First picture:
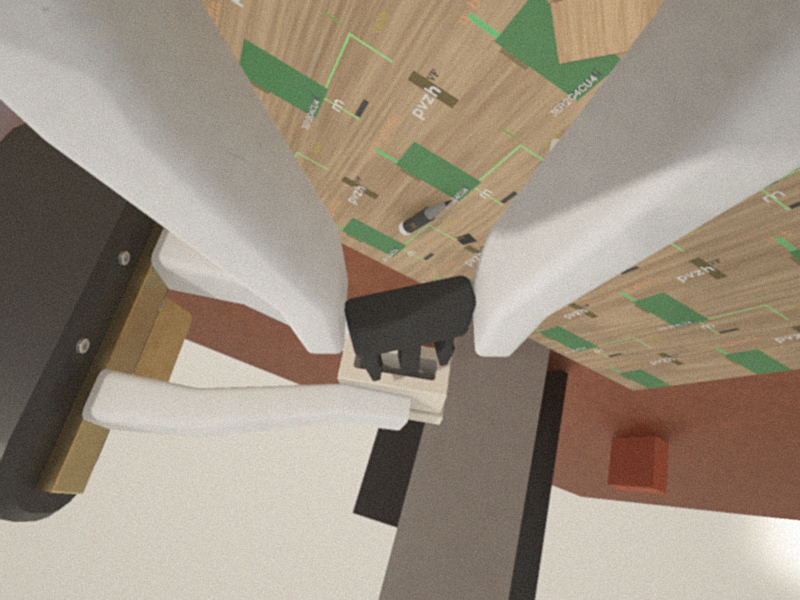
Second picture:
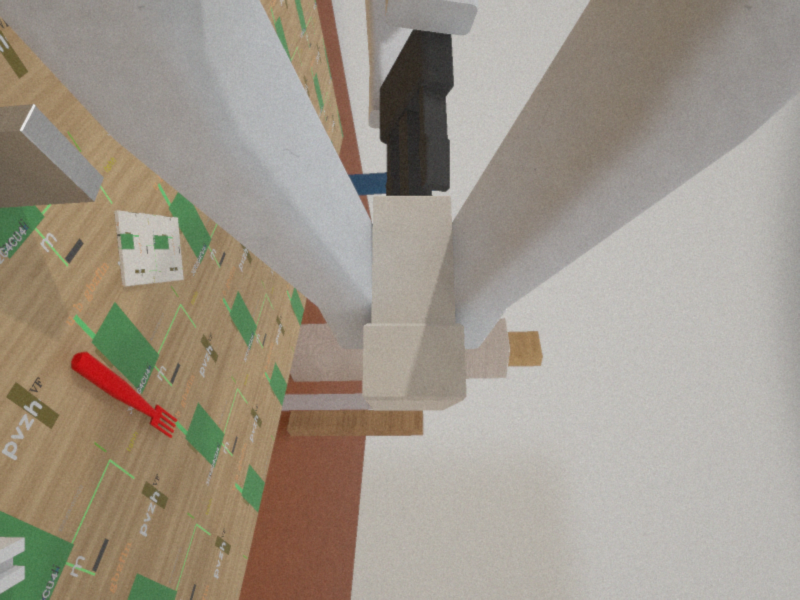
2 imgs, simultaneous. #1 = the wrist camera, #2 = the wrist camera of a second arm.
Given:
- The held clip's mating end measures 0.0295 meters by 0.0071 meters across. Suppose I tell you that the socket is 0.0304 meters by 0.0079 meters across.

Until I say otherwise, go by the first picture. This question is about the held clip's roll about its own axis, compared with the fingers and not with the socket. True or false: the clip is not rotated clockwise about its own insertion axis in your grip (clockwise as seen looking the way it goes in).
True

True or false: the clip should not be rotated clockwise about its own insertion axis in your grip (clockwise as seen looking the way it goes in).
False

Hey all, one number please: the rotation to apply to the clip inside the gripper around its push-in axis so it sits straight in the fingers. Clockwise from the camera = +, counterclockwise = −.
14°

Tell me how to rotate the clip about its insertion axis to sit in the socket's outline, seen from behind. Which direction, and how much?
Clockwise, 23 degrees

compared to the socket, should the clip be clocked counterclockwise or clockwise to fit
clockwise

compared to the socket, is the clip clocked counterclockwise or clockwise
counterclockwise

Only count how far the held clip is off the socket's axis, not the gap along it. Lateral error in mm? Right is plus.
4.5 mm

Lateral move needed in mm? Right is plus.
-4.5 mm

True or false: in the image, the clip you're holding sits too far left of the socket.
False

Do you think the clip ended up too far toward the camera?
Yes

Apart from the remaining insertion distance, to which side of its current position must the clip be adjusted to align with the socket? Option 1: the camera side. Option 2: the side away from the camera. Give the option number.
2
